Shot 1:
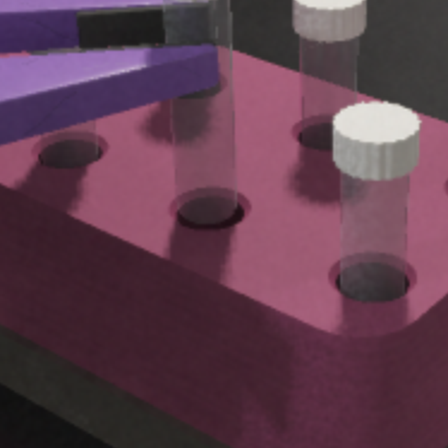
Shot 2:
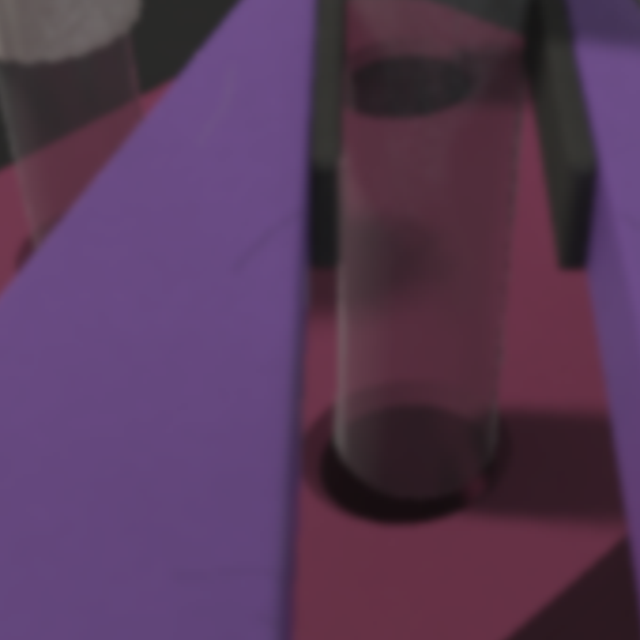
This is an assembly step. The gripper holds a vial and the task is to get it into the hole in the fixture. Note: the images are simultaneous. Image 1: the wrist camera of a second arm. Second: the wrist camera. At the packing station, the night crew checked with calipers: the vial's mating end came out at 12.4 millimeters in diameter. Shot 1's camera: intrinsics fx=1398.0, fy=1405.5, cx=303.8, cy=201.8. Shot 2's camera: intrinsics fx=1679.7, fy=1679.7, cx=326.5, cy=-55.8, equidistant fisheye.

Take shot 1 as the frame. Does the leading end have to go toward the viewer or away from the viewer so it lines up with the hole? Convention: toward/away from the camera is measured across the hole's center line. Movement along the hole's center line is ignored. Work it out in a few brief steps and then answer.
Shot 1: leading end at (207, 207), hole at (210, 208)
Shot 2: leading end at (415, 447), hole at (405, 450)
Let g be the gap along the axis, d the offset away from shot 1's camera, and s the offset to the right in shot 1
s ≈ -0.5 mm
In shot 1 it looks 0.2 mm out along the axis: 0.85 g + 0.52 d = 0.2
In shot 2 it looks 0.8 mm across the axis (right is positive): -0.99 d + 0.11 s = 0.8
Solving: g = 0.8 mm, d = -0.9 mm
Answer: away
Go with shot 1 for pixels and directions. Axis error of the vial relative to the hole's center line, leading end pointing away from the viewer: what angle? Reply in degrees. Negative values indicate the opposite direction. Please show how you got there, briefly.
If it were straight, the vial would be seen about 59° from end-on
It's seen about 53° from end-on
Its back end leans 59 - 53 = 6° toward the viewer, so its leading end points away from the viewer
Answer: 6
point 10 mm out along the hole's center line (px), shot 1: (208, 165)
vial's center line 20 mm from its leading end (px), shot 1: (203, 126)
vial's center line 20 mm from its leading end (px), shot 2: (425, 250)
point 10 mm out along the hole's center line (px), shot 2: (396, 356)
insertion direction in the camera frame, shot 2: [0.10, 0.89, 0.44]
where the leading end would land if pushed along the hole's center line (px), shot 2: (415, 454)
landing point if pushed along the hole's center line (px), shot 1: (207, 210)
